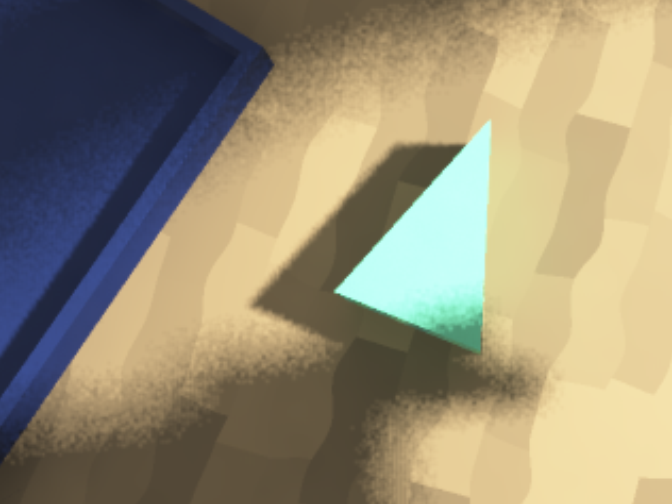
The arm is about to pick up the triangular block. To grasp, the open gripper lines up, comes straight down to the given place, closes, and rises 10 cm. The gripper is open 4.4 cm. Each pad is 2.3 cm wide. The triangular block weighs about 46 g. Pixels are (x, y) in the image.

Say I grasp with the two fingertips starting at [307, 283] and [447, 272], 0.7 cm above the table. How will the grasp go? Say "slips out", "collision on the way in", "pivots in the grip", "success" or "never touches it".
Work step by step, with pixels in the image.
Way in: a finger hits the triangular block at [448, 302].
Answer: collision on the way in
